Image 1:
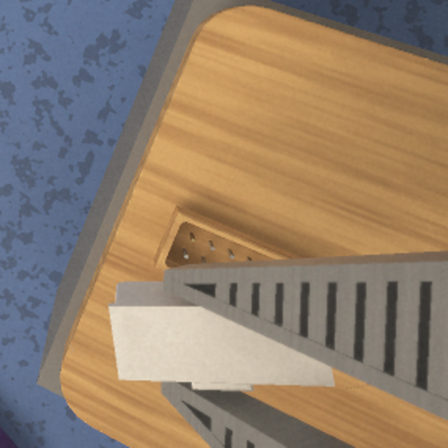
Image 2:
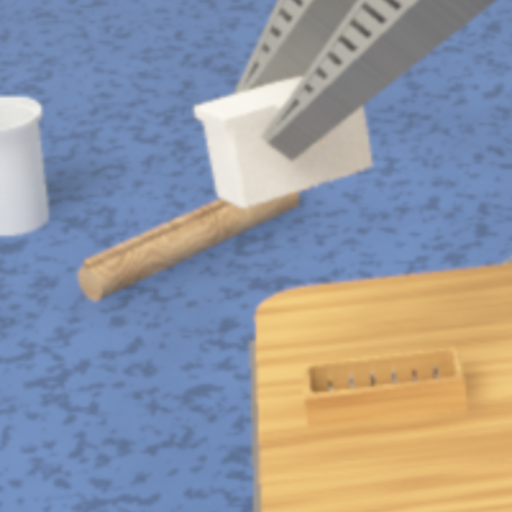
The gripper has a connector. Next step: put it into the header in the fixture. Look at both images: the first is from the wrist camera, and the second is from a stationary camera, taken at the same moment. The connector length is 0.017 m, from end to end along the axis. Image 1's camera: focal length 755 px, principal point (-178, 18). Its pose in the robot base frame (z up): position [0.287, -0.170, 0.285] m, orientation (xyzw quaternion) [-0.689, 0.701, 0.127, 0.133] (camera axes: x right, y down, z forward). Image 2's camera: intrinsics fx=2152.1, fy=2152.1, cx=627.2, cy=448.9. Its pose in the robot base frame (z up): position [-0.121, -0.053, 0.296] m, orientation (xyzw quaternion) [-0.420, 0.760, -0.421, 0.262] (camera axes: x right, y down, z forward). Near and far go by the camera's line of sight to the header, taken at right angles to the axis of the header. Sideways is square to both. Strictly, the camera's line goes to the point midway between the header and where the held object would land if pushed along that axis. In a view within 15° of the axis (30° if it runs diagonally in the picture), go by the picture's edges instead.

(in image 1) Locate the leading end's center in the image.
(205, 312)

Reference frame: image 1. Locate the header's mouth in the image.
(239, 271)

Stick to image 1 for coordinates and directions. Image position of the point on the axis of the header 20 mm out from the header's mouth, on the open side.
(255, 302)

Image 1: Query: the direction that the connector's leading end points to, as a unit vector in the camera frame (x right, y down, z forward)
[0.37, 0.08, 0.92]

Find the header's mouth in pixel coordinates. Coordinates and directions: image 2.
(382, 370)

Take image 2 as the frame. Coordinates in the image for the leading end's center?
(296, 181)

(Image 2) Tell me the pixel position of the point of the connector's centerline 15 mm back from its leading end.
(282, 104)

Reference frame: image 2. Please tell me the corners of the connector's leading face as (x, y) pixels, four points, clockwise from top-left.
(215, 196), (345, 154), (375, 166), (243, 209)

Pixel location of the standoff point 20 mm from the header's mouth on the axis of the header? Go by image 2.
(371, 280)

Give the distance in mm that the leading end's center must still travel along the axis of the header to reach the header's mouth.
41.9 mm

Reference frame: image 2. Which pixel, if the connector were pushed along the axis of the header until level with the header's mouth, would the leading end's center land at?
(322, 377)

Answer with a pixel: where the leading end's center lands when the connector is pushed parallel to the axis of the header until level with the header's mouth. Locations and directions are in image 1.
(184, 246)

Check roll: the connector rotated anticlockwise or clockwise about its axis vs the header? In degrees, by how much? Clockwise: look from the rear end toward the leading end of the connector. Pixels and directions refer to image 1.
Anticlockwise, 28°

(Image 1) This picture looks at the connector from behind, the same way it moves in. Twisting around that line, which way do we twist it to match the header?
Clockwise.

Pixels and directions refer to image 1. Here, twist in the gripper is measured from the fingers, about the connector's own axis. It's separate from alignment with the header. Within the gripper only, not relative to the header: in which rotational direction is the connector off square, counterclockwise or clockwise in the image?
Counterclockwise

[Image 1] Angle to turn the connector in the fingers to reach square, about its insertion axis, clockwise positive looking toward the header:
+9°

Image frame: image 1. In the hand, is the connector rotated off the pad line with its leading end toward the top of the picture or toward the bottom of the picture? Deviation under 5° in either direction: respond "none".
Down

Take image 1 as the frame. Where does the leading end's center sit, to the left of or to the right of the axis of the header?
Left

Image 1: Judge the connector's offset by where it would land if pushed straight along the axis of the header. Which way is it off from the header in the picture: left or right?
Left

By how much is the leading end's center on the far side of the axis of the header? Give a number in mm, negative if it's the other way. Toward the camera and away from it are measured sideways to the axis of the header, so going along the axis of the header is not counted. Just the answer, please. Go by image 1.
-8.0

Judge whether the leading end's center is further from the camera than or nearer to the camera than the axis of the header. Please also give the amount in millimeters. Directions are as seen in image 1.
Nearer, 8.0 mm

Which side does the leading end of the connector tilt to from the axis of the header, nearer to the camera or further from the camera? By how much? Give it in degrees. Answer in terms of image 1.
Further, 4°

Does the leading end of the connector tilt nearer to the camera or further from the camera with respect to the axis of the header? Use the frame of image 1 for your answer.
Further
